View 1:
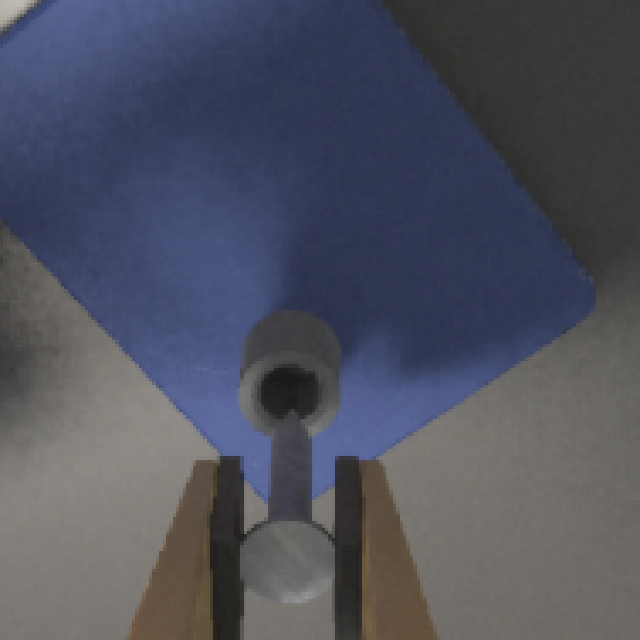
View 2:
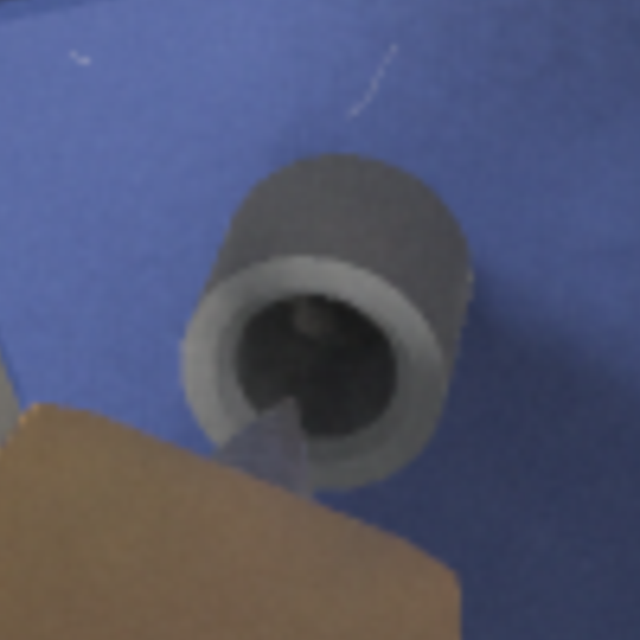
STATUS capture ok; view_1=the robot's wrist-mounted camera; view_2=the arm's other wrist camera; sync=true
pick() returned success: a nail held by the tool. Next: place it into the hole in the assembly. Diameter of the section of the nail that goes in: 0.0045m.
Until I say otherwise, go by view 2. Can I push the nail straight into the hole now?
Yes. It's lined up and straight, so guide it straight in.
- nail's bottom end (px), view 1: [292, 411]
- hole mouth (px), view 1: [289, 396]
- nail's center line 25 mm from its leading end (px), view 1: [288, 542]
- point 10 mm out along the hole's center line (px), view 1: [288, 441]
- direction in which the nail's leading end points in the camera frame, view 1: [0.02, -0.50, 0.86]
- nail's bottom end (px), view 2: [289, 404]
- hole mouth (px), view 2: [313, 376]
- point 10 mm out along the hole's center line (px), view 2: [275, 494]
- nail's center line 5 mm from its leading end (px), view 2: [267, 461]
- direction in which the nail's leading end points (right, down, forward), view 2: [0.10, -0.48, 0.87]
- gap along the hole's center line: 2.4 mm
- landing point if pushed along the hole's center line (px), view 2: [298, 377]
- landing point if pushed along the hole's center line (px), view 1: [292, 401]
